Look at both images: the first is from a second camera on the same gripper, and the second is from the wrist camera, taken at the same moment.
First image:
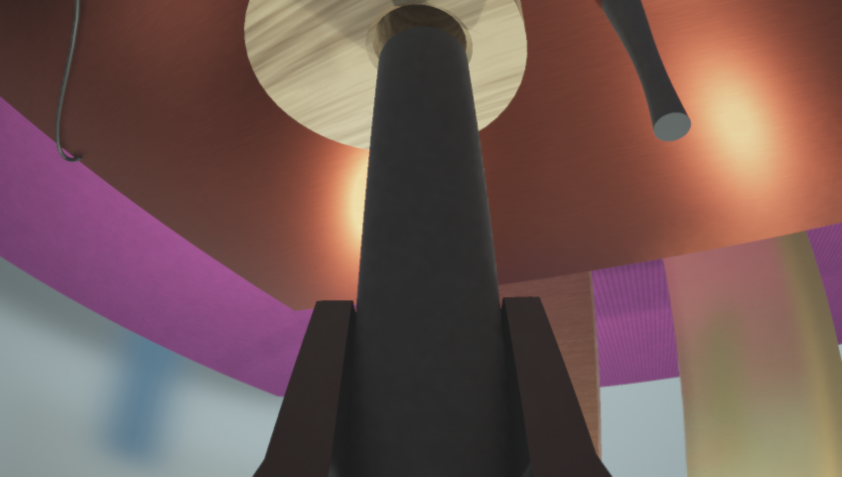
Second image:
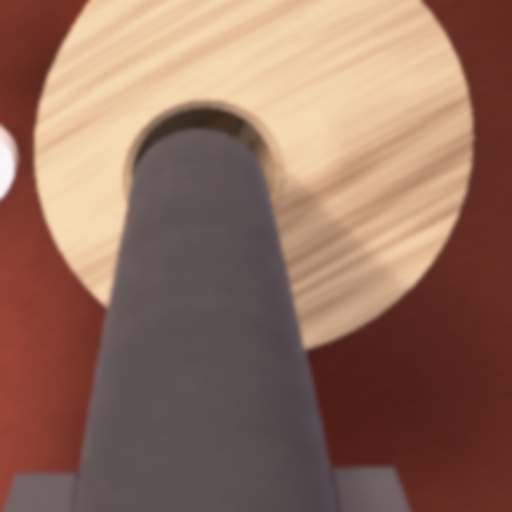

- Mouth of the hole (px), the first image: (418, 47)
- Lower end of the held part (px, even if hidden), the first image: (423, 61)
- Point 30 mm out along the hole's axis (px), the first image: (409, 110)
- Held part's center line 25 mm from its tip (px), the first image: (424, 111)
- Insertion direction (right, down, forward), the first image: [0.09, -0.84, 0.53]
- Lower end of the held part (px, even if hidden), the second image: (199, 190)
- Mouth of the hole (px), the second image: (204, 180)
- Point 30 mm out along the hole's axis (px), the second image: (223, 228)
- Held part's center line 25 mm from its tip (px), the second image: (200, 244)
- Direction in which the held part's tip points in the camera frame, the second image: [0.01, -0.56, 0.83]
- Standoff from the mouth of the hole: 7 mm
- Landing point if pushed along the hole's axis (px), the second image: (195, 180)
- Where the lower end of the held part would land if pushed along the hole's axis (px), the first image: (424, 48)

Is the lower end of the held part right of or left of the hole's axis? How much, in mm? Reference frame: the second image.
2 mm left

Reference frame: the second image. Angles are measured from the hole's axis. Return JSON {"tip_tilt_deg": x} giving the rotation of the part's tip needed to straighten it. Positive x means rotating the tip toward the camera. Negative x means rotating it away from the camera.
{"tip_tilt_deg": -3}

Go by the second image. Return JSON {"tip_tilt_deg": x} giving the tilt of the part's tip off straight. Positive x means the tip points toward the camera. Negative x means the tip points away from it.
{"tip_tilt_deg": 3}
